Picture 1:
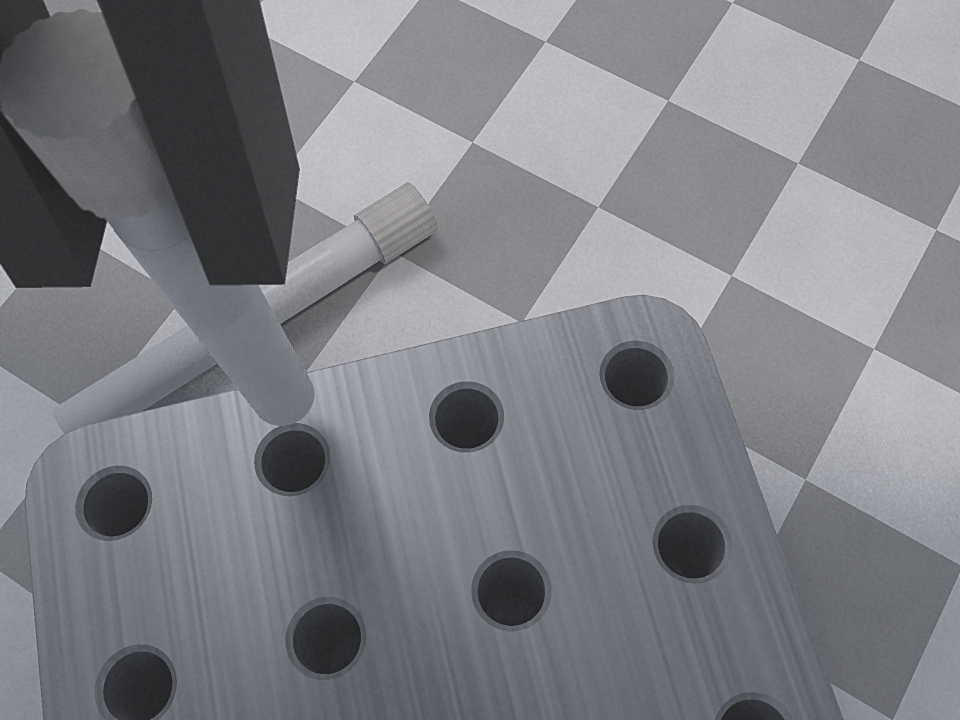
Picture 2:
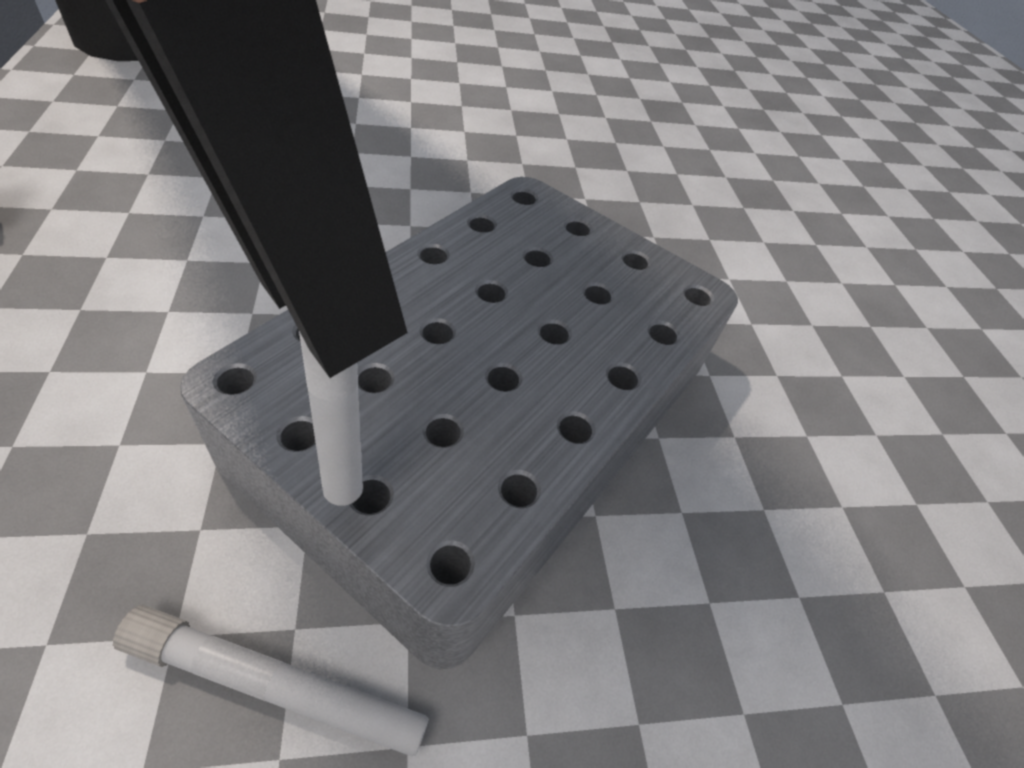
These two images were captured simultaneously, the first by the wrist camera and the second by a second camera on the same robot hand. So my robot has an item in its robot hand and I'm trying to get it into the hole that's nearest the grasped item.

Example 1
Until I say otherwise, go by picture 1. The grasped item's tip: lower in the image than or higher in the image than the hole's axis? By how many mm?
Higher, 7 mm
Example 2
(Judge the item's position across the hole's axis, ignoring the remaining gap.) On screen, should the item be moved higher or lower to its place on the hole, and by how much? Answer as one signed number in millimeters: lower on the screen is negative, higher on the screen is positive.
-7 mm
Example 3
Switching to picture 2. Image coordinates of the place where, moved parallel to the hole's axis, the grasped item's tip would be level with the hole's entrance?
[346, 507]
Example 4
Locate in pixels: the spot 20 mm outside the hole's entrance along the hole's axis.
[366, 454]
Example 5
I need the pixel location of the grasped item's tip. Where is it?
[343, 490]
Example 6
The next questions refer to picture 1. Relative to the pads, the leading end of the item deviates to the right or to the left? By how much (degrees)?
0 deg
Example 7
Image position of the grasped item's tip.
[284, 397]
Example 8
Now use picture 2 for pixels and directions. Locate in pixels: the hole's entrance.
[370, 494]
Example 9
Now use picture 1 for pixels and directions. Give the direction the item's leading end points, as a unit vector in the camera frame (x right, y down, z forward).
[0.02, 0.33, 0.94]
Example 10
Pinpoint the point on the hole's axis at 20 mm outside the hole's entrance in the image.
[265, 418]
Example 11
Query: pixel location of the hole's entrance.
[292, 459]
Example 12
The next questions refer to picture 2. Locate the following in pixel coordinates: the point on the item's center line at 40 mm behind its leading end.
[333, 386]
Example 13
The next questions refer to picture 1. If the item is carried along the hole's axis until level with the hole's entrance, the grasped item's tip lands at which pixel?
[295, 417]
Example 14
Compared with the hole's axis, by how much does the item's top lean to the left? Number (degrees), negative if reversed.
0
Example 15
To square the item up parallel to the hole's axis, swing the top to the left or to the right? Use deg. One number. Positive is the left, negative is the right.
0
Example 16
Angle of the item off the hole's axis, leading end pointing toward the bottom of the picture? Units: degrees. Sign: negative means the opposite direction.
-2
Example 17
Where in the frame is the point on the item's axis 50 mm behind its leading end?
[193, 259]
